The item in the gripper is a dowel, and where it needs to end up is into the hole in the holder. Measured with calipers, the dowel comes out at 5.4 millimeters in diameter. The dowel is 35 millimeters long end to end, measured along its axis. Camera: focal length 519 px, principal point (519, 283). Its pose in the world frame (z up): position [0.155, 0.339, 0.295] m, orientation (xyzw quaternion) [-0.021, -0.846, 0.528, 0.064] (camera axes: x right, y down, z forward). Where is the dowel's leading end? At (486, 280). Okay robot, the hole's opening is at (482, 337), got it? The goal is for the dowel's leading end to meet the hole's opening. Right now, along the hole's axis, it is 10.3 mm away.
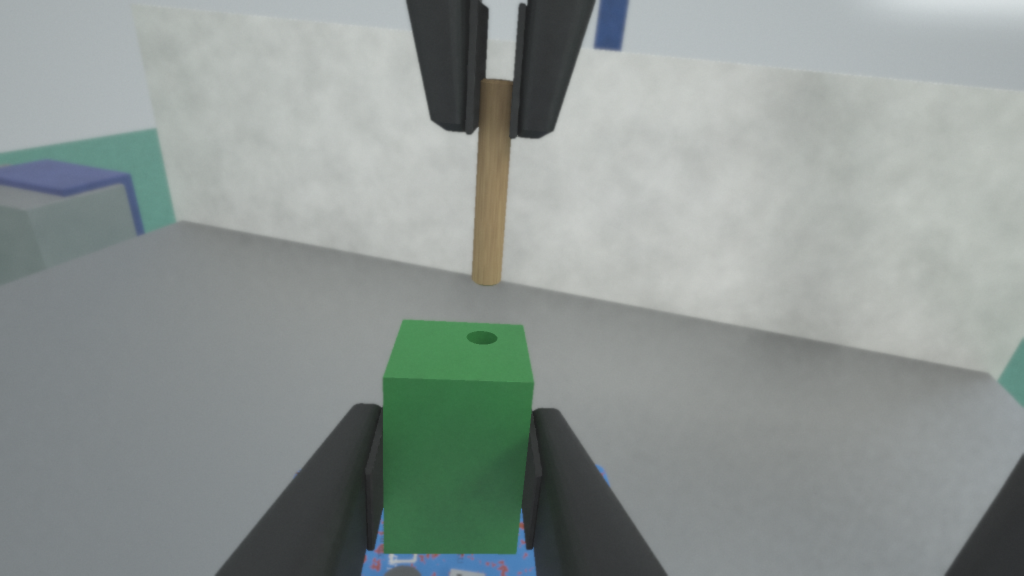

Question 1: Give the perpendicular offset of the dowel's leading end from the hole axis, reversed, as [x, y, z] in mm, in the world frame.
[0.3, 2.5, 0.3]
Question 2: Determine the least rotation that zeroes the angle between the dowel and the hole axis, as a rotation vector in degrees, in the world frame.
[5, -1, 0]
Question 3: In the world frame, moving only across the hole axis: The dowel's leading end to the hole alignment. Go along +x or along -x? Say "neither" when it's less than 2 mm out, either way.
neither
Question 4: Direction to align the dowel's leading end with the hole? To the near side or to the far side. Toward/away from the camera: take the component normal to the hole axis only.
Near side
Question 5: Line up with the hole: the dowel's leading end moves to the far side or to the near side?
Near side
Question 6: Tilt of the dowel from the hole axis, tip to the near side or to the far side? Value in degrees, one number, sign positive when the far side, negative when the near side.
5
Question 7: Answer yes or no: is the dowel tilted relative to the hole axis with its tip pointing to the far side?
Yes
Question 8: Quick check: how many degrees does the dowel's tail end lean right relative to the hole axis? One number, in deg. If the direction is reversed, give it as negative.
0
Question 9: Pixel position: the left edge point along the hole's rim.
(466, 336)
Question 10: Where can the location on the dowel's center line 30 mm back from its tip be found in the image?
(496, 110)
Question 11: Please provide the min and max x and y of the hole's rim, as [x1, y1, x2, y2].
[466, 331, 497, 344]
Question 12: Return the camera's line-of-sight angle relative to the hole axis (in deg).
64 deg
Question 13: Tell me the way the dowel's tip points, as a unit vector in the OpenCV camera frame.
[-0.08, 0.91, 0.42]
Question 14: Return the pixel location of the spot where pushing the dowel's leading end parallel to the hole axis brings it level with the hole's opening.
(482, 331)
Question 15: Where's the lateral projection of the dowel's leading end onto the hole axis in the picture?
(485, 285)
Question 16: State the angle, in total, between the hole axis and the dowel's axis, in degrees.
5 deg
